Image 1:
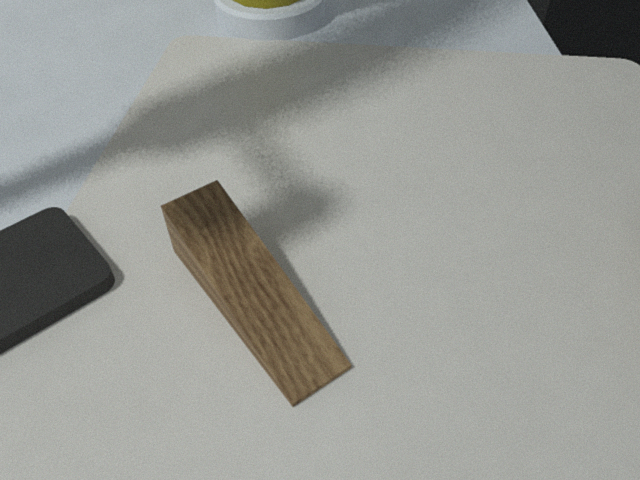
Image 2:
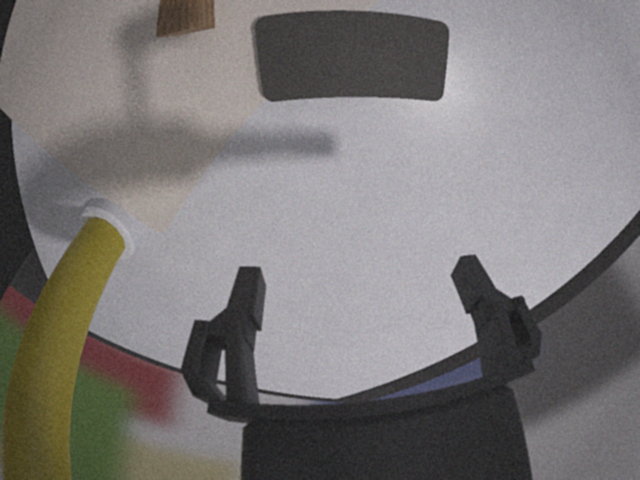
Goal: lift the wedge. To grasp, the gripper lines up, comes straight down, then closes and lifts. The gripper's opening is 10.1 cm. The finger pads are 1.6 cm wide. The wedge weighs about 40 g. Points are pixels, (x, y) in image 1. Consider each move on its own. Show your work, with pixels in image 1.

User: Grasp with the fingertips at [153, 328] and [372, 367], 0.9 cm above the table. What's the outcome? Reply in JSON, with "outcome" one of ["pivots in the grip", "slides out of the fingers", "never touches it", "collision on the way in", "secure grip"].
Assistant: Way in: clear.
The fingers overlap it by 0.6 cm from their tips.
They meet a corner or a slope.
That's too steep for friction to hold.
Answer: {"outcome": "slides out of the fingers"}

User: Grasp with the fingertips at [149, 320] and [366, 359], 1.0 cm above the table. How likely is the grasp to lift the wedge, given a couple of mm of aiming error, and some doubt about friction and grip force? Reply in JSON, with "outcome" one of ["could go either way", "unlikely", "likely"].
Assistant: Way in: clear.
The fingers overlap it by 0.6 cm from their tips.
They meet a corner or a slope.
That's too steep for friction to hold.
Answer: {"outcome": "unlikely"}

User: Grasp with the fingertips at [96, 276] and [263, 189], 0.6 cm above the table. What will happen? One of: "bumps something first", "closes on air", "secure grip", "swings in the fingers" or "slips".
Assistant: Way in: a finger hits the phone at [86, 266].
Answer: bumps something first
